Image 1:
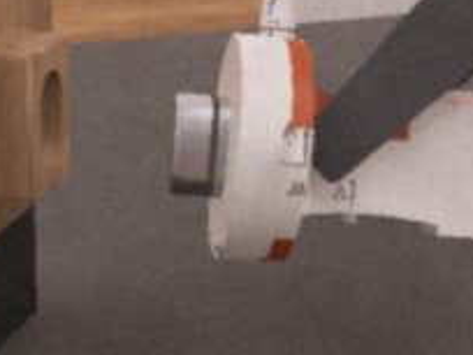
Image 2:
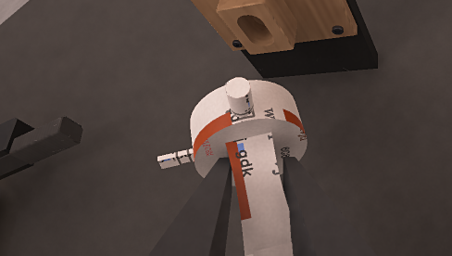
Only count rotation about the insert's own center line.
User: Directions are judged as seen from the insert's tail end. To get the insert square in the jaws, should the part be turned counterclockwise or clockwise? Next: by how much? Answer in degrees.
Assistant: Clockwise, 5°

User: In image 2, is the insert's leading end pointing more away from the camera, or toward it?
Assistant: Away
